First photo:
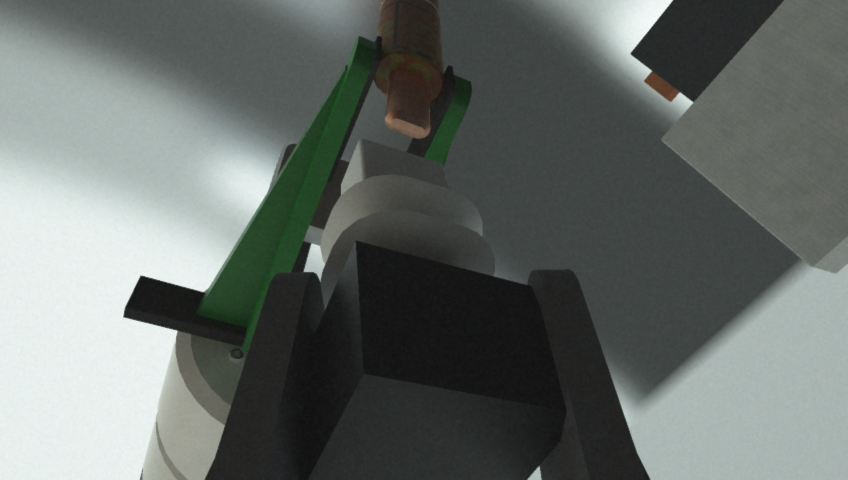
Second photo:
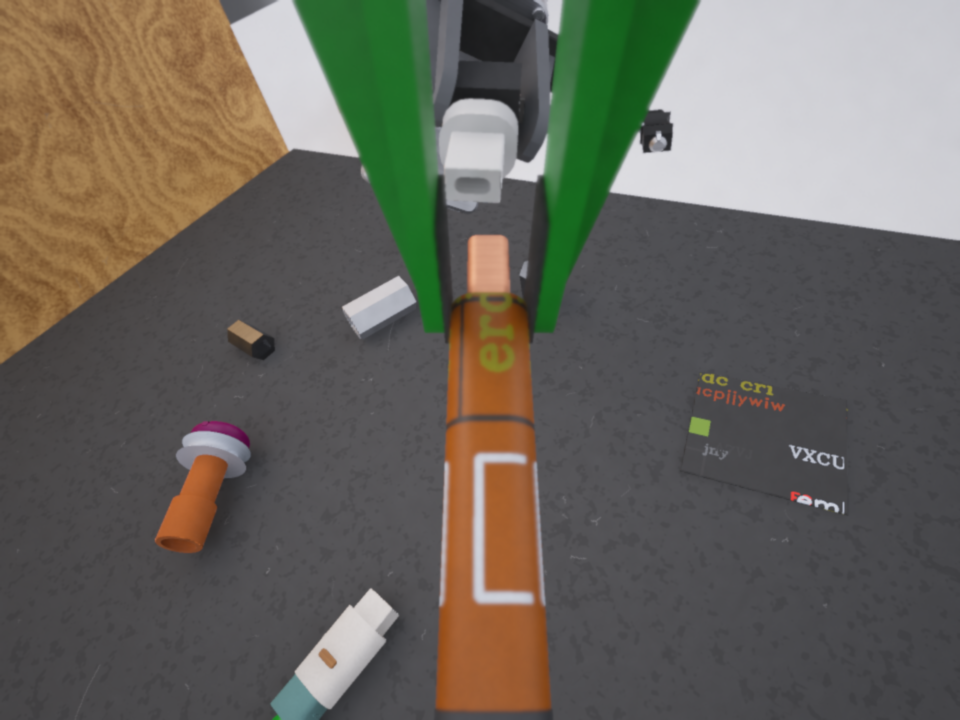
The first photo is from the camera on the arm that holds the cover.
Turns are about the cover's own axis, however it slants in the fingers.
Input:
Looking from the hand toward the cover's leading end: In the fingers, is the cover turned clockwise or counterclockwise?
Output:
Clockwise
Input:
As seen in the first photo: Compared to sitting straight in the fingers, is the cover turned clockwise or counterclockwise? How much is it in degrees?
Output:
Clockwise, 24°
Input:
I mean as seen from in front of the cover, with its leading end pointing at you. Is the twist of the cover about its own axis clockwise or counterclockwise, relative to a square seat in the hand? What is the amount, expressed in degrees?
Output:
Counterclockwise, 24°
